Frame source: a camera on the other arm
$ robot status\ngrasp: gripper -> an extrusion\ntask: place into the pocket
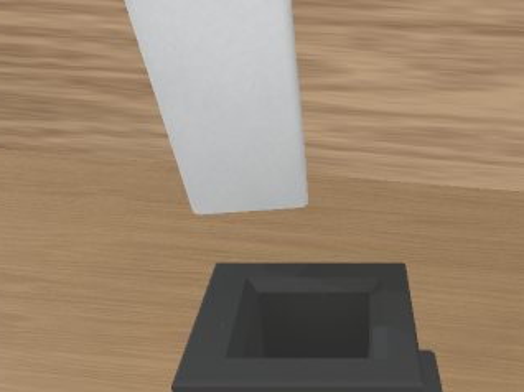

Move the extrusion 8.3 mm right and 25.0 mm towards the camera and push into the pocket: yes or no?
No. Tilt the extrusion's tail end 3 deg right and 20 deg away from the camera, pivoting on its tip. Roll it 5 deg clockwise, as seen from its tail end. Then make that move, and push it straight in.
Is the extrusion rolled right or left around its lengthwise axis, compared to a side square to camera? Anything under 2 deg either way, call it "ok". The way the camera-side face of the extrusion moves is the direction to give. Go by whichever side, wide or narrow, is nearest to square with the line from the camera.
Left
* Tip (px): x=250, y=171
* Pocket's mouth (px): x=310, y=313
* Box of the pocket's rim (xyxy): [240, 282, 374, 350]
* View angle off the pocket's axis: 57 deg
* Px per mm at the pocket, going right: 6.0
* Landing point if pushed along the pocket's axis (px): x=258, y=248
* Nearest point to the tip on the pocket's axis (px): x=306, y=228
